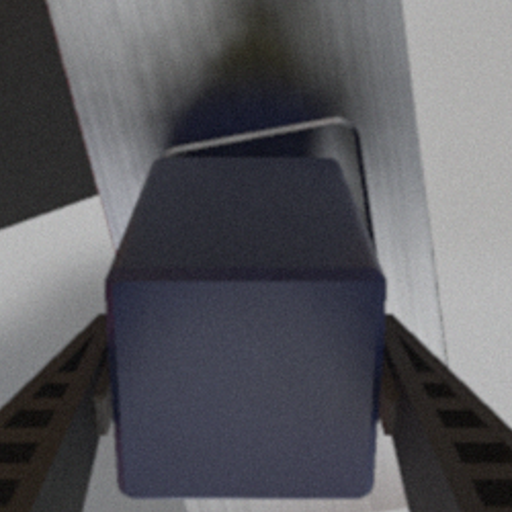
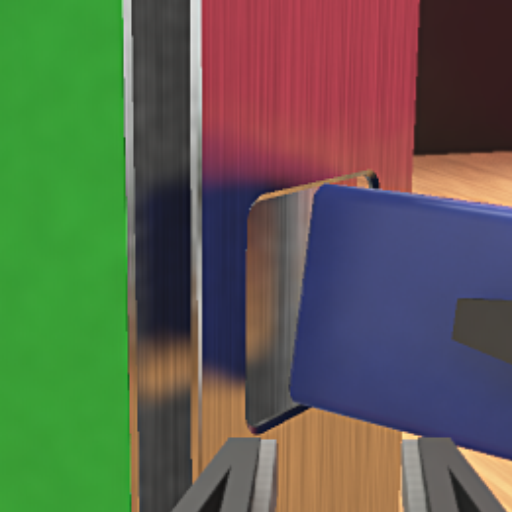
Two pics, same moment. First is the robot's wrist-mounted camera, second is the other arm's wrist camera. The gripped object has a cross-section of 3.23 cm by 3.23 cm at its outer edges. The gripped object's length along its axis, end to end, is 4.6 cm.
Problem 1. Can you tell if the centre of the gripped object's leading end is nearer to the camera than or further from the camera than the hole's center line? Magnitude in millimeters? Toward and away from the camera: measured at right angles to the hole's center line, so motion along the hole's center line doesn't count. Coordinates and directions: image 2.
Further, 4.5 mm

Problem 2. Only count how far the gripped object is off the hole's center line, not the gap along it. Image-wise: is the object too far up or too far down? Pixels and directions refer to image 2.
Too far up

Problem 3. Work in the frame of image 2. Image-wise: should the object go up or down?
Down

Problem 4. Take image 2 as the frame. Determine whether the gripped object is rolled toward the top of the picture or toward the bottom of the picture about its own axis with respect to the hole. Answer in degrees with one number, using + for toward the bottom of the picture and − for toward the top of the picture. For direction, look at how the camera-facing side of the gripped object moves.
-11

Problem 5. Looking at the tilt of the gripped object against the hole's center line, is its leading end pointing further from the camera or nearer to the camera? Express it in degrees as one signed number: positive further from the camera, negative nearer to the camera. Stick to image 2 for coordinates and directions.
1

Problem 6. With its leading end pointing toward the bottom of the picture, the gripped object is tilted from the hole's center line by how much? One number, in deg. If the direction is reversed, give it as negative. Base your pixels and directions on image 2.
0

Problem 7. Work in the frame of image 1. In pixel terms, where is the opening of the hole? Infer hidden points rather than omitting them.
(271, 227)

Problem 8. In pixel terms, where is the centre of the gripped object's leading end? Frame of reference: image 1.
(245, 243)

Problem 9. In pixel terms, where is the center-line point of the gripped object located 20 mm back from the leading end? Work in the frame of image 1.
(245, 295)

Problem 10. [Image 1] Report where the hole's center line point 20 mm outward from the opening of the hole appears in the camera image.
(274, 276)

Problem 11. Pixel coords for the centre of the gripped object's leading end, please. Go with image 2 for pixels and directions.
(355, 290)

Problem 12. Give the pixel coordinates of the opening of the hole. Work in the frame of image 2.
(317, 296)

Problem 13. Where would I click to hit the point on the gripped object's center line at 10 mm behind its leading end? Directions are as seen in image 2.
(410, 301)

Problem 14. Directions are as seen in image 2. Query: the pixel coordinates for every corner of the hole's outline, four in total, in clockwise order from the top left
(251, 204), (377, 173), (370, 371), (249, 433)

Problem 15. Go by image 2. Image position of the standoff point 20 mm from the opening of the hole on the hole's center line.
(431, 319)

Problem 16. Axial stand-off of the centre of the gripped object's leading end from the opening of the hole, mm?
3.8 mm

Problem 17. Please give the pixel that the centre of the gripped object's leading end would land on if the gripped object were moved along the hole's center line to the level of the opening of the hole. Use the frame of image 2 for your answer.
(334, 286)

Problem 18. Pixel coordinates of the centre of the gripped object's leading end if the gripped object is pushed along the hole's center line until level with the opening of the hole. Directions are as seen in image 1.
(246, 234)
